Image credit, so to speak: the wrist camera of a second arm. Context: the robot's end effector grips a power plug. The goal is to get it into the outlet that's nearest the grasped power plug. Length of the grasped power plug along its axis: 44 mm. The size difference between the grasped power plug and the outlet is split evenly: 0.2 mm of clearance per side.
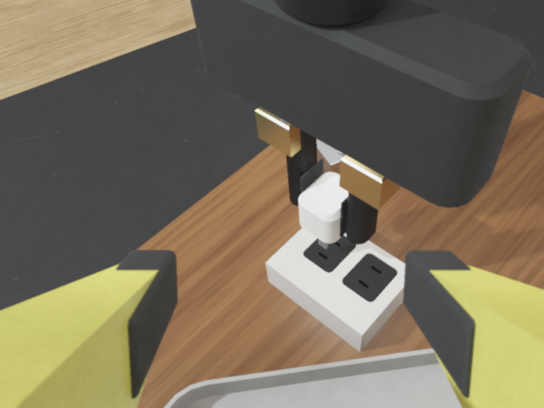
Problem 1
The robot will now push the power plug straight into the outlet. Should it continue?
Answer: Yes. It's lined up and straight, so slide it straight in.
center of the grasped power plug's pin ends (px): (329, 239)
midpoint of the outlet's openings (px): (329, 249)
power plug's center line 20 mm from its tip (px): (329, 219)
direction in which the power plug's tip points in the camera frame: [0.08, 0.63, 0.78]
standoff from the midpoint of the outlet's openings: 10.6 mm
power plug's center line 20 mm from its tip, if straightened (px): (329, 219)
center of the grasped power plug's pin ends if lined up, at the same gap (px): (329, 239)
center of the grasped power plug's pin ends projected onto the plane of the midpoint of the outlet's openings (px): (329, 249)
